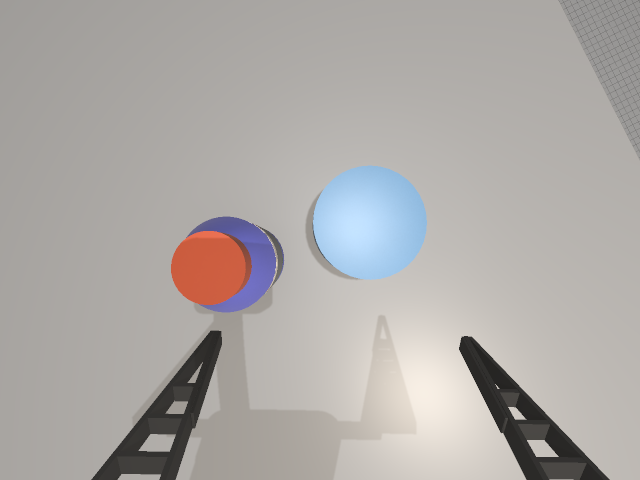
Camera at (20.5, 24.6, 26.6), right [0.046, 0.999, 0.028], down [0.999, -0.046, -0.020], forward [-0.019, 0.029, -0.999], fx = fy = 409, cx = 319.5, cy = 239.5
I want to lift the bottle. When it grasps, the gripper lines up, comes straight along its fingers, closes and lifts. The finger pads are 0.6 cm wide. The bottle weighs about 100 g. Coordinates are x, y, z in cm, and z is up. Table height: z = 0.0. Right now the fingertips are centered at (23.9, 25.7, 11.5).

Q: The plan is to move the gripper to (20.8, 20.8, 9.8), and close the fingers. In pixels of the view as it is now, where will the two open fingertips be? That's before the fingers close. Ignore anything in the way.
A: (106, 258) and (323, 264)

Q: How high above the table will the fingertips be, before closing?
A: 9.8 cm

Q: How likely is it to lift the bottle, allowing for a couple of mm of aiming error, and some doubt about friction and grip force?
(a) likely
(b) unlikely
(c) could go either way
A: a
